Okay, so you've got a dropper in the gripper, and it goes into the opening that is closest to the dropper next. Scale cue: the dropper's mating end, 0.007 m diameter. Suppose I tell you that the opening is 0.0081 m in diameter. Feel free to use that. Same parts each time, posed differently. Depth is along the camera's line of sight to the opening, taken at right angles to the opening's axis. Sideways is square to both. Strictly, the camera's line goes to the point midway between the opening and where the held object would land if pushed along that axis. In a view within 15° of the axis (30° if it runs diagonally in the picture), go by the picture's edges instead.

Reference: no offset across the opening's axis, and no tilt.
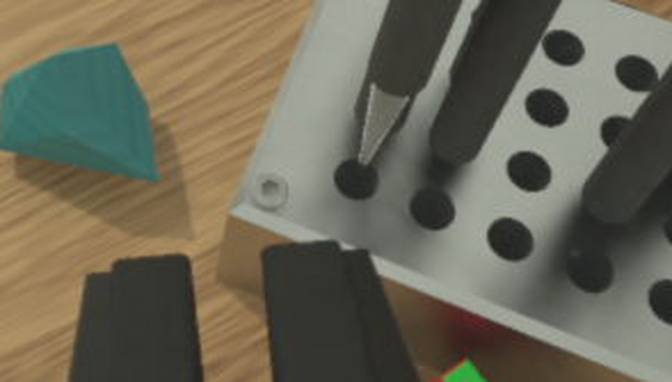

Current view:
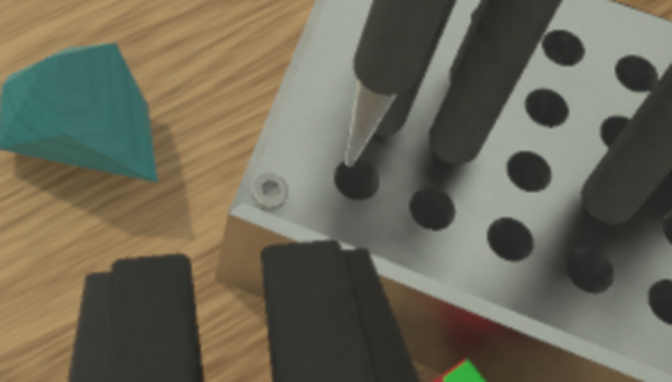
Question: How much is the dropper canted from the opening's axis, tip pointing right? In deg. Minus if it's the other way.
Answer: 0
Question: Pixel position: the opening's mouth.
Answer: [356, 179]
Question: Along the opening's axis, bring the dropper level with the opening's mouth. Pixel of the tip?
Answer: [338, 191]

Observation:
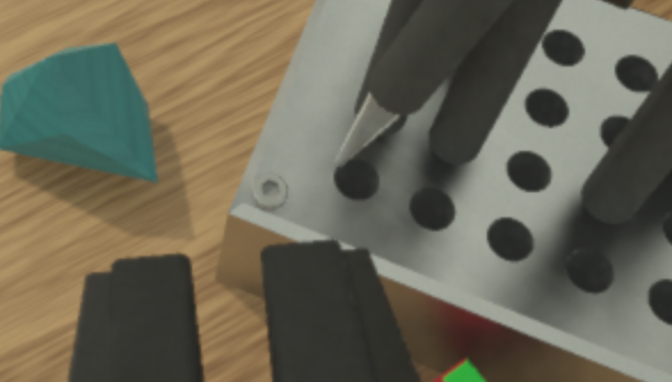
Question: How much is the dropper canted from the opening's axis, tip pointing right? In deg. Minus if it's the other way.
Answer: -9
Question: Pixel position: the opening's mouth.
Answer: [356, 179]
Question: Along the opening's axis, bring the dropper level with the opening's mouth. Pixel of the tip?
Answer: [337, 164]

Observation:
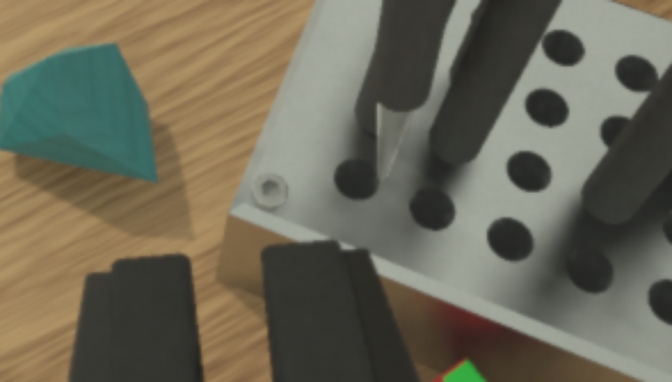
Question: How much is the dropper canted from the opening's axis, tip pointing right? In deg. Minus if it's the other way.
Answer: 5
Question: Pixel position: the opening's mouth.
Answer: [356, 179]
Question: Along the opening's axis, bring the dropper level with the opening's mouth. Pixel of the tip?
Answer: [382, 177]

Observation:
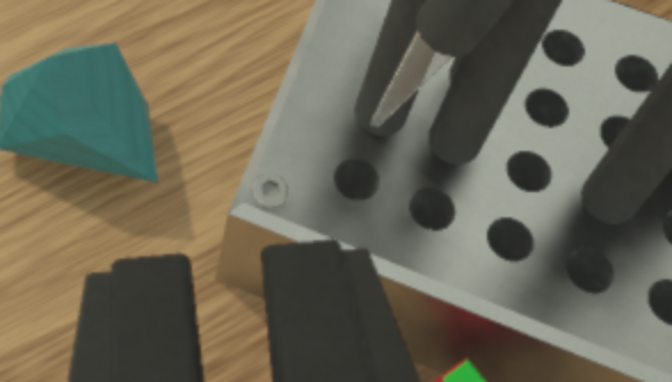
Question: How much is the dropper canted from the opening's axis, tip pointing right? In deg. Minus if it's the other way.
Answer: -9
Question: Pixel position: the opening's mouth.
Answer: [356, 179]
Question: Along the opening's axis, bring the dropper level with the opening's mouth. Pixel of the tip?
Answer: [356, 172]

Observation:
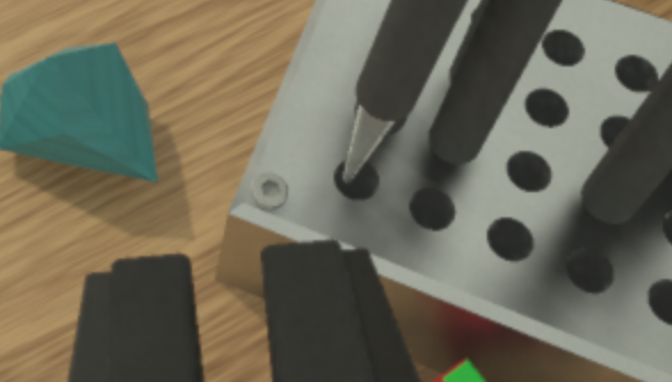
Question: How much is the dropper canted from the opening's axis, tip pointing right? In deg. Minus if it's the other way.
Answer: -2
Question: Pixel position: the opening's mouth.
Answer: [356, 179]
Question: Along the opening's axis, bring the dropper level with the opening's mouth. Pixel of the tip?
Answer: [345, 182]

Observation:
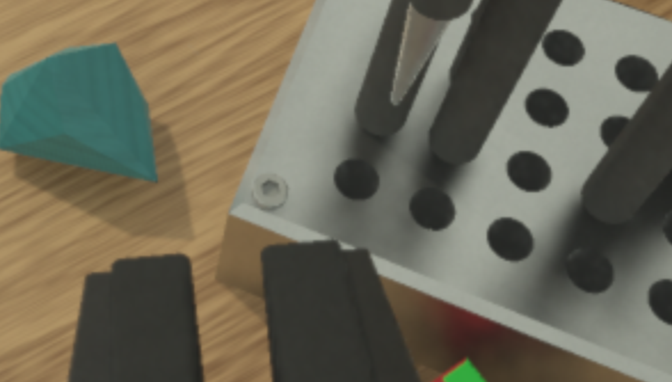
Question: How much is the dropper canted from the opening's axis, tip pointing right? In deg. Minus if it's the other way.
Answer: 0
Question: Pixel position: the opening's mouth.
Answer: [356, 179]
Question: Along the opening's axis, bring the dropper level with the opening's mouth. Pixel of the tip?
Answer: [364, 179]

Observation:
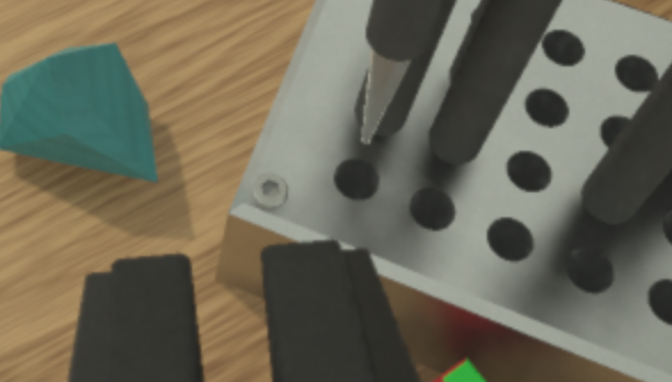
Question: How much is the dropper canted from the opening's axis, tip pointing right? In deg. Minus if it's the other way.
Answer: 2
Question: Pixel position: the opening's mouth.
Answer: [356, 179]
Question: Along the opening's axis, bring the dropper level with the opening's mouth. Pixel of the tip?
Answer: [355, 168]
